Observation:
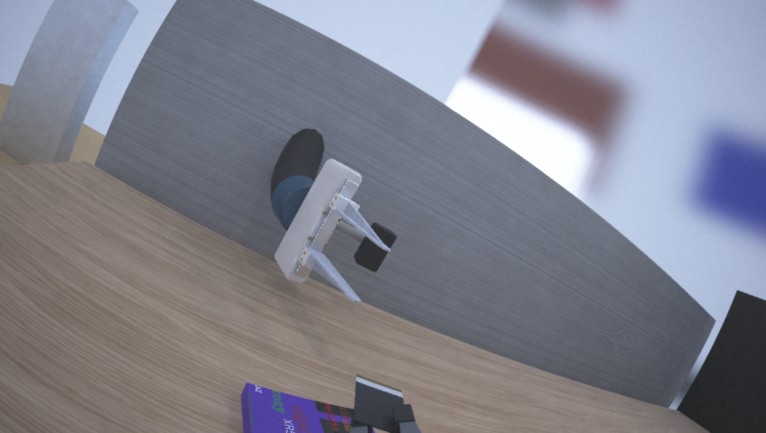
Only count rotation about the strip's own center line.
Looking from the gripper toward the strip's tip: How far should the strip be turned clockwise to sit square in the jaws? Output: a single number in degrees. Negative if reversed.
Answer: -28
